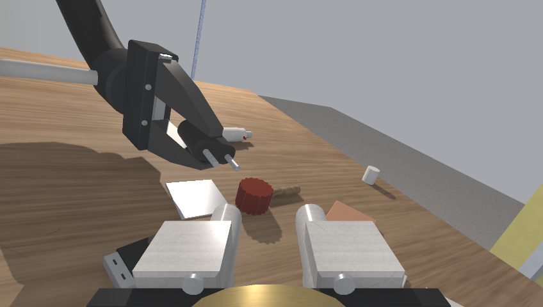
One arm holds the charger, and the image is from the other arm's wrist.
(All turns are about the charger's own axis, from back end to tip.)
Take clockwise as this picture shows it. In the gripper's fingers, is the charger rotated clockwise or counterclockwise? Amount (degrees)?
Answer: 15° clockwise
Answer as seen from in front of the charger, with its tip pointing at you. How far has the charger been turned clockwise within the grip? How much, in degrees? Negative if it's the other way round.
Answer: 15
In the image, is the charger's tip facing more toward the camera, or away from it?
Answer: toward
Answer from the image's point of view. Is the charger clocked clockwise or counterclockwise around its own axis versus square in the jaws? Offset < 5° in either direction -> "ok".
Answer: clockwise
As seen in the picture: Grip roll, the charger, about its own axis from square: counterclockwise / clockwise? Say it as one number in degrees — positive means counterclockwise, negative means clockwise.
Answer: -15
